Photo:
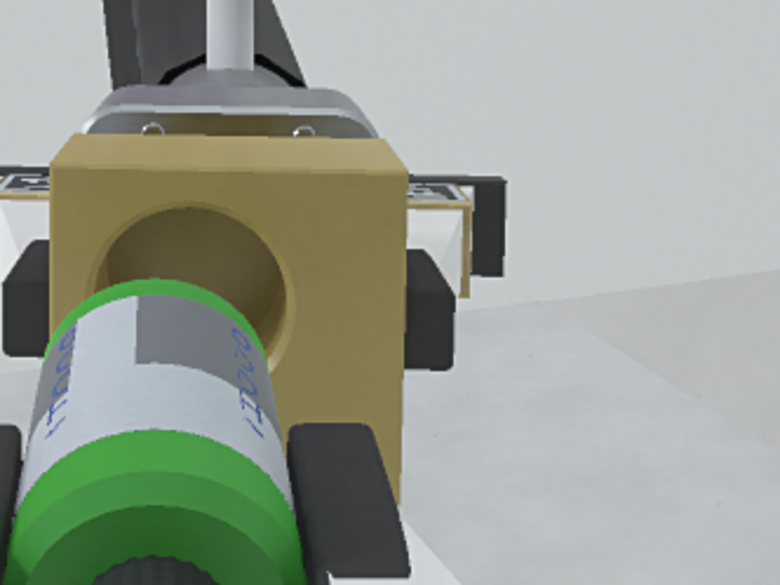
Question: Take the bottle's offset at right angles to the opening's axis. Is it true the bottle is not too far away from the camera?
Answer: Yes
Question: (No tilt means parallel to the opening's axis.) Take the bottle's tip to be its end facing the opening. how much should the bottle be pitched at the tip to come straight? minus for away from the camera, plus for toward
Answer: -8.9°
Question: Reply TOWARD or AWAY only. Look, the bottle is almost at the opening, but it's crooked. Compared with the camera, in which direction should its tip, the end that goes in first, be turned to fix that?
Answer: AWAY
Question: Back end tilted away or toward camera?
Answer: away
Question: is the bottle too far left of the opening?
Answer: yes
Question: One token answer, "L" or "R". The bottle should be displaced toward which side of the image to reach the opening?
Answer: R
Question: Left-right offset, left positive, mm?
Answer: 3.4 mm
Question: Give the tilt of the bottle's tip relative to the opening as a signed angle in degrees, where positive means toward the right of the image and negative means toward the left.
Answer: -5.4°
